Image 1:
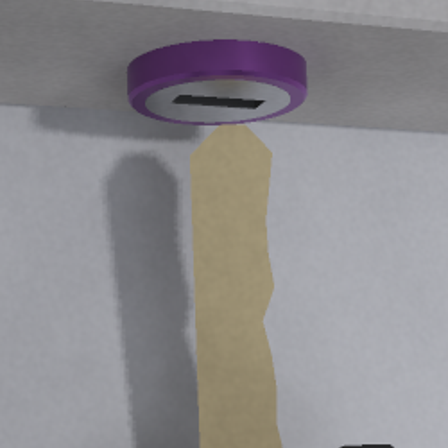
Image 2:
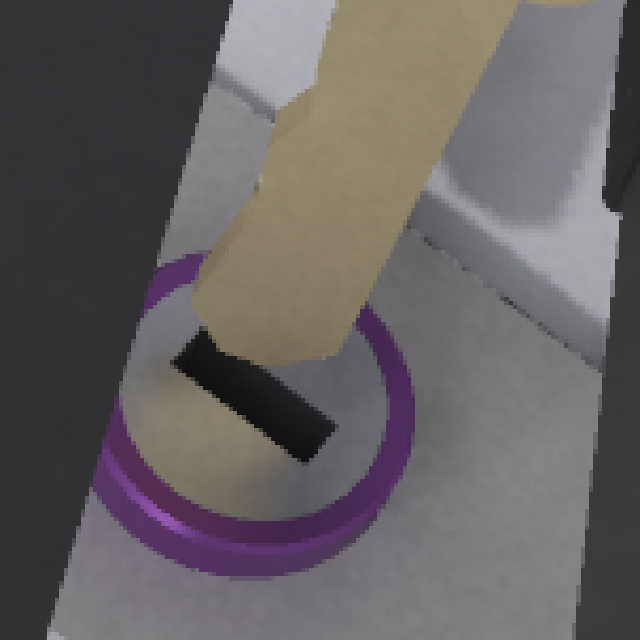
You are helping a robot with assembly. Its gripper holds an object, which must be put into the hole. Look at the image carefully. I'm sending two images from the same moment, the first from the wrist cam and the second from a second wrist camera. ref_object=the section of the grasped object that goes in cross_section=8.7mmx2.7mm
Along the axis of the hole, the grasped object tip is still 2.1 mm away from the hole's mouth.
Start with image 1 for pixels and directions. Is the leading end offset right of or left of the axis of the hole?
Right

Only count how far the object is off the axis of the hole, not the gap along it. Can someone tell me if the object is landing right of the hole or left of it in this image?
It's landing right of it.

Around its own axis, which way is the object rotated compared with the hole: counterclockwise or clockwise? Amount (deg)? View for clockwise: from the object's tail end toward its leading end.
Counterclockwise, 20°

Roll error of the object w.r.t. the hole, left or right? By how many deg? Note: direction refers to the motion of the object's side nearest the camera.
Left, 20°

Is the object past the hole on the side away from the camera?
Yes

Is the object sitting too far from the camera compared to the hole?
Yes

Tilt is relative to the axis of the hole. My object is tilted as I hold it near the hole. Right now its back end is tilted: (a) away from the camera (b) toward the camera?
a

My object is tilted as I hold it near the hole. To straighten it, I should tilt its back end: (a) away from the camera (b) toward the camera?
b

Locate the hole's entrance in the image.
[217, 101]

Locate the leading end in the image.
[232, 126]

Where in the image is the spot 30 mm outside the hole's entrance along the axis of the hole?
[228, 399]

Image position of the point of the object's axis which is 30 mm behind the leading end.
[243, 422]

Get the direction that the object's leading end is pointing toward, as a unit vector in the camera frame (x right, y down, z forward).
[-0.04, -1.00, 0.08]

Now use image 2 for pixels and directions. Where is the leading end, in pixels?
[250, 340]

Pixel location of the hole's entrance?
[254, 395]

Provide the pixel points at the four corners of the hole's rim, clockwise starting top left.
[204, 324], [338, 425], [305, 466], [169, 364]

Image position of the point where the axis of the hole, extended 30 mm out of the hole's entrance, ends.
[406, 121]

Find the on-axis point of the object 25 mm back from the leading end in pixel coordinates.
[391, 49]

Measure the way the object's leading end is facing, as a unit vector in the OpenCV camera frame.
[-0.39, 0.66, 0.64]

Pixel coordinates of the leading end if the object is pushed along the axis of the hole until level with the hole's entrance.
[240, 357]

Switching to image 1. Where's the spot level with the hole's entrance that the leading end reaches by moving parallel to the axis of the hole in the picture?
[231, 106]

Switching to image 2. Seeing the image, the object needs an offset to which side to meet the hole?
The right

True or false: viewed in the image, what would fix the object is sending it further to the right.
True
